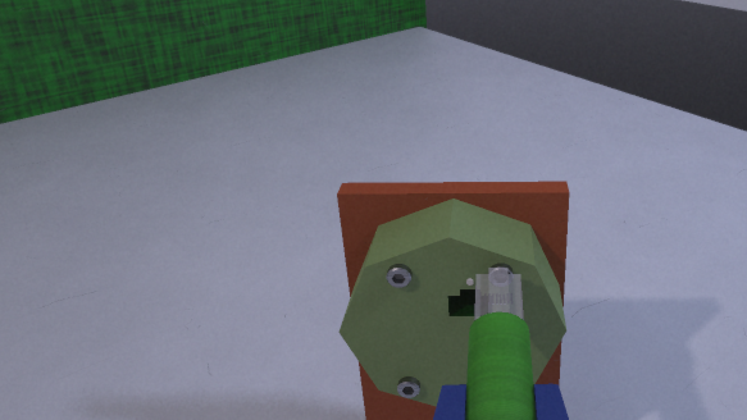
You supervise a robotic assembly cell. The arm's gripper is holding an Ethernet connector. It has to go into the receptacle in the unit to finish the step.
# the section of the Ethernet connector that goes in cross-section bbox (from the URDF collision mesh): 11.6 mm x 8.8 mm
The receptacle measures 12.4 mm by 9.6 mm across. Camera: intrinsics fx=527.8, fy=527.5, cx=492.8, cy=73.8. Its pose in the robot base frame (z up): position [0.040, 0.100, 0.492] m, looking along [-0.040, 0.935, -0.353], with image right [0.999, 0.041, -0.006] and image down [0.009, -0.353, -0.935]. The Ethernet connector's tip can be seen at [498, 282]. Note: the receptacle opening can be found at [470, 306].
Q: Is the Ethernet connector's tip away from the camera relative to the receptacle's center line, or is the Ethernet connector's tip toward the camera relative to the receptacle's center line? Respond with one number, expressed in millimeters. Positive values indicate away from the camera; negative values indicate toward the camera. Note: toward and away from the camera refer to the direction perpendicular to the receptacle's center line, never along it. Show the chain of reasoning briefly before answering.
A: Tip at [498, 282], receptacle at [470, 306]
Gap along the axis ≈ 4.6 mm
Pushed straight in, it lands at [498, 270]
Its miss has a component of 35.8 px toward the camera
Scale that way ≈ 2.87 px/mm
Offset = 35.8 / 2.87 = 12.5 mm
So: -12.5
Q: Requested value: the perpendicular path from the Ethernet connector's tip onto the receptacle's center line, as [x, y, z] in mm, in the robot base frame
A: [-7.7, -0.3, -12.3]
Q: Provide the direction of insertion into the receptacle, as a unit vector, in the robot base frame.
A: [-0.04, 1.00, 0.00]
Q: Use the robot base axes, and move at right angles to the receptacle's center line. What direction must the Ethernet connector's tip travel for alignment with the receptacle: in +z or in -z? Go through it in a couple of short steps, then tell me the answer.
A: Move right ≈ -7.4 mm, along [1.00, 0.04, -0.03]
Move away from the camera ≈ 12.5 mm, along [-0.03, 0.00, -1.00]
z: -7.4 × -0.03 + 12.5 × -1.0 = -12.3 mm
So: -z
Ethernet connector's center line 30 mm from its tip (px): [500, 391]
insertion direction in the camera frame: [0.00, -0.35, 0.94]
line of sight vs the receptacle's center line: 44°
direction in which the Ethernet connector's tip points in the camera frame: [0.00, -0.40, 0.91]
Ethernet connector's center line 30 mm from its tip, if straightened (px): [500, 386]
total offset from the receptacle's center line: 14.5 mm
